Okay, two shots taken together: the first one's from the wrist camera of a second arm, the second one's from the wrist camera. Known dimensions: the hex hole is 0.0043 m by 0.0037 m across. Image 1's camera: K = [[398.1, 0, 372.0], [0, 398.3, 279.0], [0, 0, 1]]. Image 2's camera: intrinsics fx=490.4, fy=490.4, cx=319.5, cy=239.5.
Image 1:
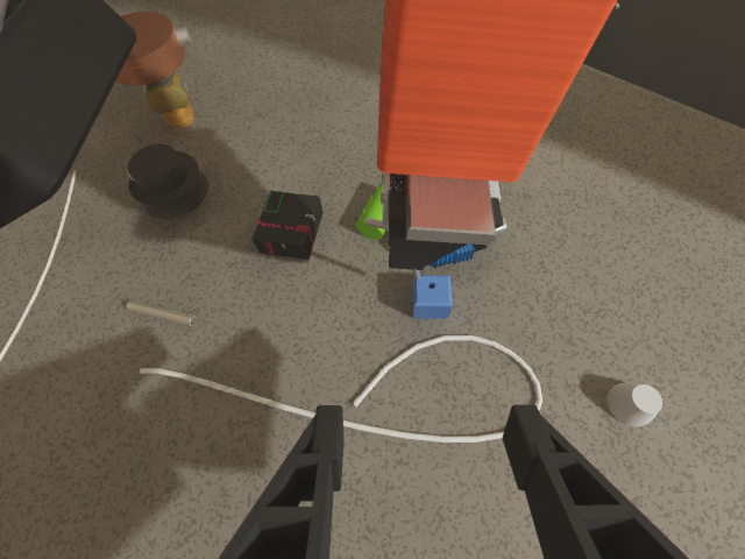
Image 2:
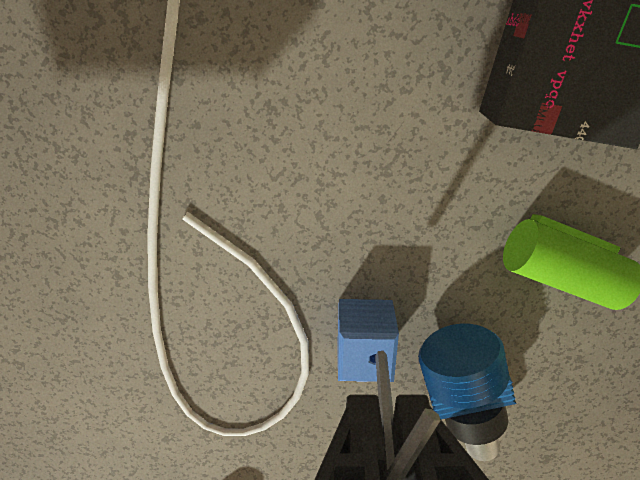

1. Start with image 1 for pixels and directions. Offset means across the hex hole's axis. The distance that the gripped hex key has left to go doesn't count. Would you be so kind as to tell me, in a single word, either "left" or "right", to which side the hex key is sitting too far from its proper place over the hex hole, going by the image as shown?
left

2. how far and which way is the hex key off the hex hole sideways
8.7 mm left

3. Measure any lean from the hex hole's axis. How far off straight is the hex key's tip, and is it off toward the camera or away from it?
5°, away from the camera

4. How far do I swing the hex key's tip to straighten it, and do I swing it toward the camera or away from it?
5°, toward the camera

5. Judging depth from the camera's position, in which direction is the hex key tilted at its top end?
Toward the camera's position

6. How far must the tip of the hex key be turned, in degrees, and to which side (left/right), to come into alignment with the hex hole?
9 degrees, left

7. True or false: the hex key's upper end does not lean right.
true

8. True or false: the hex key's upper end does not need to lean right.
false

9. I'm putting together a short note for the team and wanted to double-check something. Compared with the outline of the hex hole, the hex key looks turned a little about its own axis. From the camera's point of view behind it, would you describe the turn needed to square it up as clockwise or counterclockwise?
Counterclockwise
